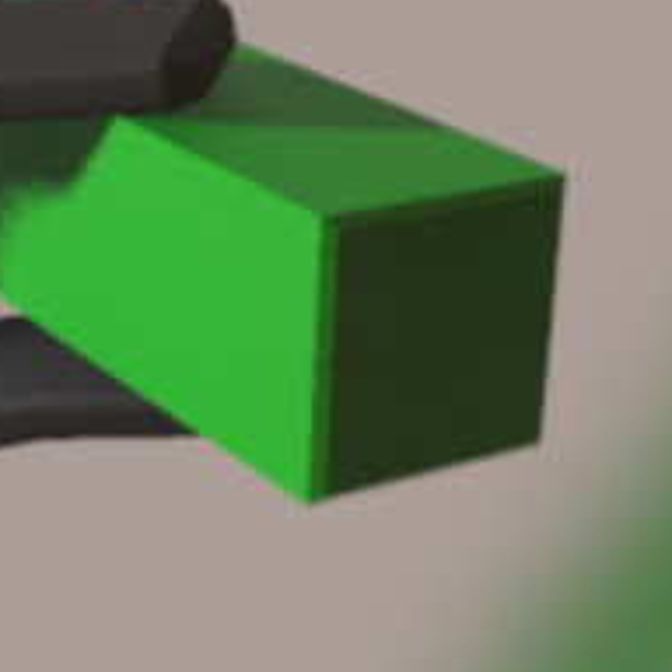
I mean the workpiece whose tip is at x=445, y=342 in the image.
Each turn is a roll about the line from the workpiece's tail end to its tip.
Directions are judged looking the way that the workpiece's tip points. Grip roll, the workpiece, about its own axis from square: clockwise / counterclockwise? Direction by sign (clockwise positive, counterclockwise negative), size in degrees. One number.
-13
